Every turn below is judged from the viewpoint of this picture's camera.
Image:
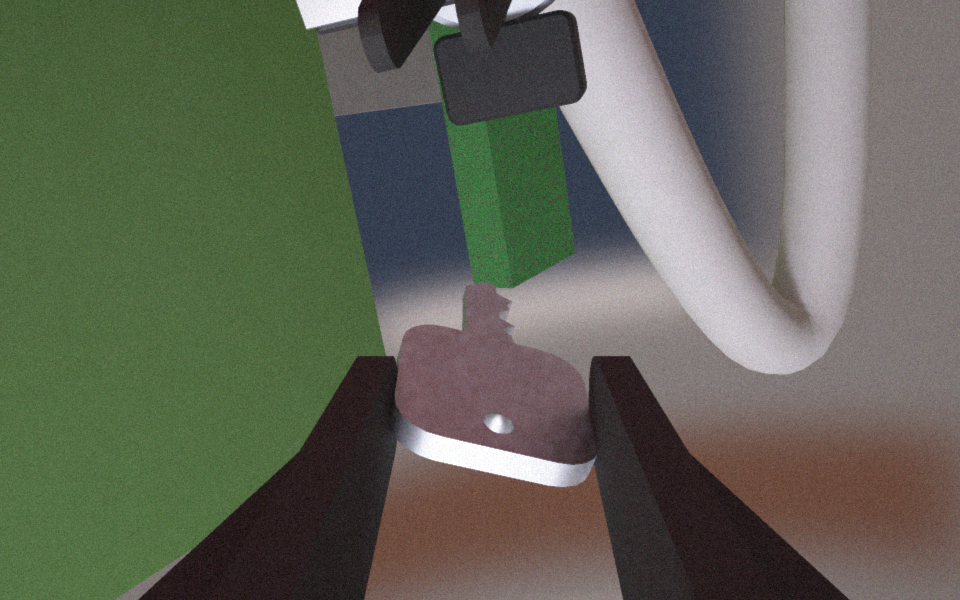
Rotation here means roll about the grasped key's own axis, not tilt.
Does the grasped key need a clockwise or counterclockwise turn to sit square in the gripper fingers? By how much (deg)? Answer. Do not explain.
17 degrees counterclockwise
